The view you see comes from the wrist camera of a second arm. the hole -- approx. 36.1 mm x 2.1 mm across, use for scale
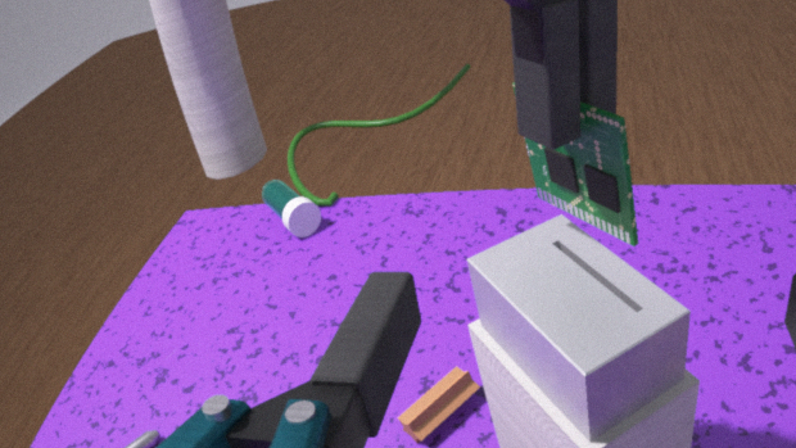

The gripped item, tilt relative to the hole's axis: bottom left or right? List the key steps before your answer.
Bottom at (585, 219)
20 mm back along its center line: (574, 156)
If it were straight, that would be at (581, 153)
The difference has a component of 7.7 px left
At about 4.11 px/mm, that's 7.7 / 4.11 = 1.9 mm
Its tail end leans asin(1.9 / 20) = 5° that way, so its bottom points right
So: right
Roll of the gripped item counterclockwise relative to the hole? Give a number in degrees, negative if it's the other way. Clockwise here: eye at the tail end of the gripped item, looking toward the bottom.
8
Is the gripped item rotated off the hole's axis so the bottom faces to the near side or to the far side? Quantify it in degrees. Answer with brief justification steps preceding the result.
If it were straight, the gripped item would be seen about 55° from end-on
It's seen about 51° from end-on
Its tail end leans 55 - 51 = 4° to the near side, so its bottom points to the far side
So: far side, 4°
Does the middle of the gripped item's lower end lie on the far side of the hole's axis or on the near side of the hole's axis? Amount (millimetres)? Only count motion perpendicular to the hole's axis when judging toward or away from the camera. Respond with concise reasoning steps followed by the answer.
Bottom at (585, 219), hole at (594, 273)
Gap along the axis ≈ 9.8 mm
Pushed straight in, it lands at (587, 249)
Its miss has a component of 25.1 px to the far side
Scale that way ≈ 2.37 px/mm
Offset = 25.1 / 2.37 = 10.6 mm
So: far side, 10.6 mm
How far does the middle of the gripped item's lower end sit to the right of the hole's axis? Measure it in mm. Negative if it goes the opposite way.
-1.6
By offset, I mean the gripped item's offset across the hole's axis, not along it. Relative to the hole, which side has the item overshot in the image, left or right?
Left
